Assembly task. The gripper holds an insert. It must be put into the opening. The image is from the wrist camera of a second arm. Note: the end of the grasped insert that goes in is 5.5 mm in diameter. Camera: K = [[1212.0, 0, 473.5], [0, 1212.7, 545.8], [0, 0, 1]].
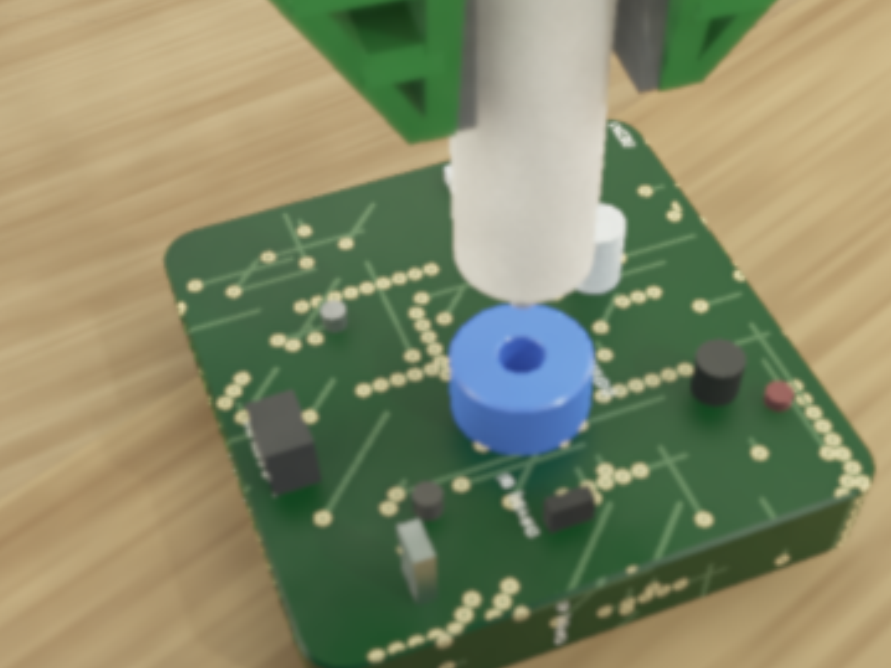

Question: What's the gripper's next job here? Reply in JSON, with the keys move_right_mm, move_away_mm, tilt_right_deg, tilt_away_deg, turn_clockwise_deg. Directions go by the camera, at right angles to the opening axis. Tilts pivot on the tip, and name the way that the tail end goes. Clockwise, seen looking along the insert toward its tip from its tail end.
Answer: {"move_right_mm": 0.0, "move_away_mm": 0.0, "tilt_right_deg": 0, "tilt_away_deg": 0, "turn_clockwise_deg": 0}
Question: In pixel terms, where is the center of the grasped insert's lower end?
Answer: (522, 300)
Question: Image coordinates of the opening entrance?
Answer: (521, 354)
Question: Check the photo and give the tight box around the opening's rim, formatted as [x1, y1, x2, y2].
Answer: [497, 336, 545, 372]
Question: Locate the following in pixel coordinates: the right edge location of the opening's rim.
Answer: (545, 354)
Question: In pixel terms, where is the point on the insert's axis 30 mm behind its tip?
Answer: (528, 64)
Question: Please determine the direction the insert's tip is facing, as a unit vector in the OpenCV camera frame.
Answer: [0.02, 0.55, 0.84]
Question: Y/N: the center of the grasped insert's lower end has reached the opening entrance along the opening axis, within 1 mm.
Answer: no
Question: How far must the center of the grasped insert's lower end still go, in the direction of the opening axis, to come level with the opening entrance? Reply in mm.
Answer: 9.0 mm
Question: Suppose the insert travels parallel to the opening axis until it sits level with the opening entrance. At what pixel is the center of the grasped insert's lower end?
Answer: (521, 354)
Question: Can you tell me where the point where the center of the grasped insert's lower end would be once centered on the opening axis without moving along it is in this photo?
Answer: (522, 300)
